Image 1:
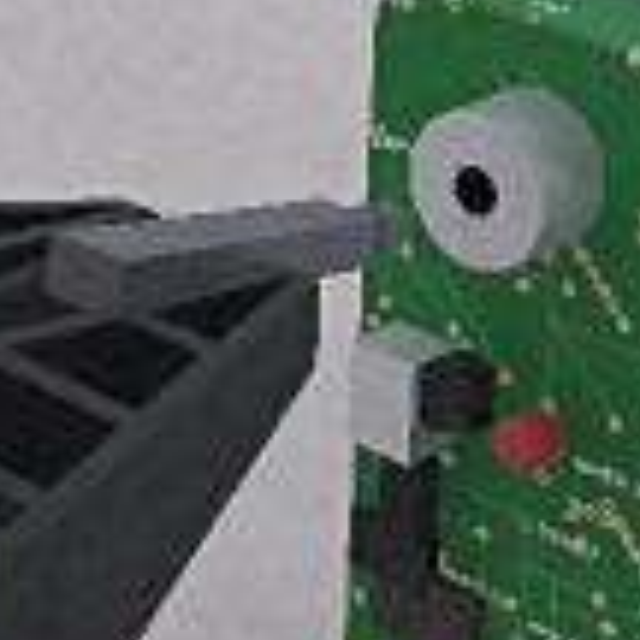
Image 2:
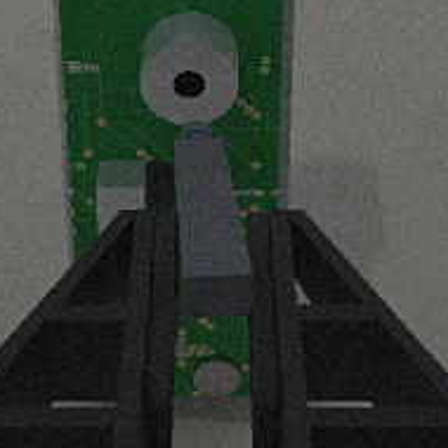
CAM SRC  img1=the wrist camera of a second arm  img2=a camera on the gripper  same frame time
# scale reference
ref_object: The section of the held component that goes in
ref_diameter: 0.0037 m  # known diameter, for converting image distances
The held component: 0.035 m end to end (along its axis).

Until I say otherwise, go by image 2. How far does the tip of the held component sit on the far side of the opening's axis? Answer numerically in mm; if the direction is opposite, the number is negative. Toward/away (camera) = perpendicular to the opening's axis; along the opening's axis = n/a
-0.5

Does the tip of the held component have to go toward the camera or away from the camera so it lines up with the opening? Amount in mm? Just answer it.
away, 0.5 mm

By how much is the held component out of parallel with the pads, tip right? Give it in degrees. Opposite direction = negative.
-4

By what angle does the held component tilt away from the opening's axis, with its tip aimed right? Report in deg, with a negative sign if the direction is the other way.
-4

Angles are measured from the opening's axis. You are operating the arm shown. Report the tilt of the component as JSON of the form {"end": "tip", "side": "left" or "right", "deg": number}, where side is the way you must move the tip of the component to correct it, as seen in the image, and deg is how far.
{"end": "tip", "side": "right", "deg": 4}

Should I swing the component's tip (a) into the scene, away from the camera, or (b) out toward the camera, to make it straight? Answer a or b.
b

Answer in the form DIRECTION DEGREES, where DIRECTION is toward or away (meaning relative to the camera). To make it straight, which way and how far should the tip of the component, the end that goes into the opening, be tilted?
toward 12
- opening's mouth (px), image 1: (475, 191)
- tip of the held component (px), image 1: (398, 223)
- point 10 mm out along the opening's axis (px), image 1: (385, 227)
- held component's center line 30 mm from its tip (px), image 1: (134, 267)
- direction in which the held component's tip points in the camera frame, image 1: [0.76, -0.10, 0.65]
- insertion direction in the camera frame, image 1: [0.81, -0.27, 0.52]
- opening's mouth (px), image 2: (189, 84)
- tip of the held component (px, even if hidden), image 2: (195, 128)
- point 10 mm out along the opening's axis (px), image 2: (187, 133)
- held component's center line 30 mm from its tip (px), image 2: (213, 265)
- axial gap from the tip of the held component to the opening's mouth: 9.7 mm
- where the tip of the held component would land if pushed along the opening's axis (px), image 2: (196, 81)
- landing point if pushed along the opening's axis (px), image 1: (484, 189)
